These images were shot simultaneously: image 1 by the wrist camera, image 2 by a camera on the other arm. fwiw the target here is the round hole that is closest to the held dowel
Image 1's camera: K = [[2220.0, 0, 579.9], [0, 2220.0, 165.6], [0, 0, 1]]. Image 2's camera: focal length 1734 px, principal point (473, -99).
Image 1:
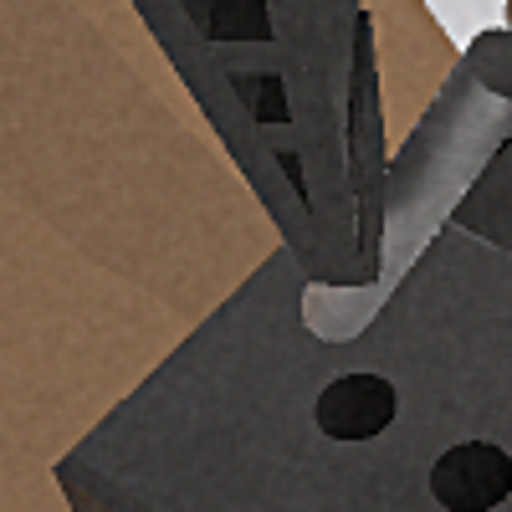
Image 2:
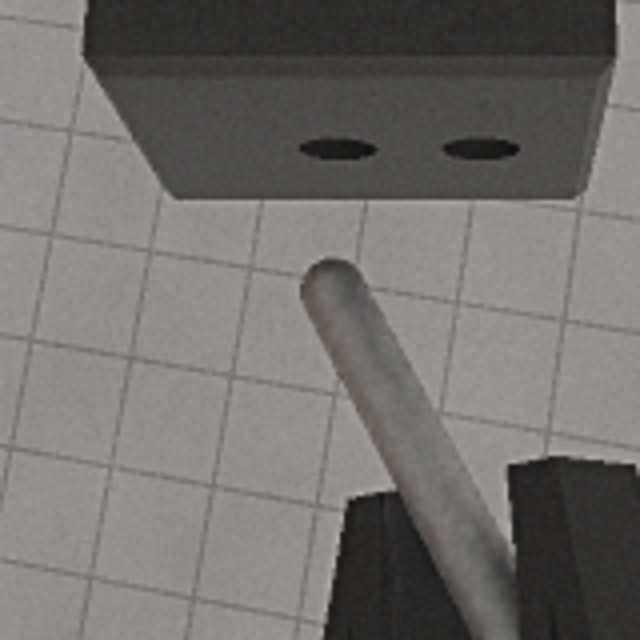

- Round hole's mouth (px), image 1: (356, 406)
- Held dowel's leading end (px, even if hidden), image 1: (326, 321)
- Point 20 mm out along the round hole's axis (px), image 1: (309, 251)
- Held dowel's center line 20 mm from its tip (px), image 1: (410, 202)
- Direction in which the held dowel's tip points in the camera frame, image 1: [-0.39, 0.48, 0.79]
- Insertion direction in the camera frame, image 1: [0.10, 0.66, 0.74]
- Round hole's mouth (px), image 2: (337, 149)
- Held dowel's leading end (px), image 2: (319, 264)
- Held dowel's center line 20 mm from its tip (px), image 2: (431, 477)
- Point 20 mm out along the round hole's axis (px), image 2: (329, 388)
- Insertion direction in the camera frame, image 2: [0.00, -0.91, 0.41]
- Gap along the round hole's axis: 10.0 mm
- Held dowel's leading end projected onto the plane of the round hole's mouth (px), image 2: (323, 147)
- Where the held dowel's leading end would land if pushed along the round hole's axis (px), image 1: (349, 395)
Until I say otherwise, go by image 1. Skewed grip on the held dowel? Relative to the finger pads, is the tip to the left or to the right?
Left
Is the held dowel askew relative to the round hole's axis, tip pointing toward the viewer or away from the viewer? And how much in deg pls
19° away
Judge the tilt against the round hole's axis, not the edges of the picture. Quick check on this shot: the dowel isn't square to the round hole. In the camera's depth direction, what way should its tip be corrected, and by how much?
Toward the camera, 19°
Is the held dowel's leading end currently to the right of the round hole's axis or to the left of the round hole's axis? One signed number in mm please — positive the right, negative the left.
-0.3
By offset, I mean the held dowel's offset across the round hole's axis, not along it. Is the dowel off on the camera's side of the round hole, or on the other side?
the other side
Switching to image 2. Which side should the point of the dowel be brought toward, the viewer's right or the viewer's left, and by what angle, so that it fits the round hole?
The viewer's right, 28°
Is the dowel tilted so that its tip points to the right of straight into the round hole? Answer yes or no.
no
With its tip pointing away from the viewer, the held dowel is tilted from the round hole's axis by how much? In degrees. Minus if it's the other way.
13
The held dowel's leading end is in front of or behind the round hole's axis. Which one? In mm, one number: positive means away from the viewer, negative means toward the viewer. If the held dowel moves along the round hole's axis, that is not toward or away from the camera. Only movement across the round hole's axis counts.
-0.4
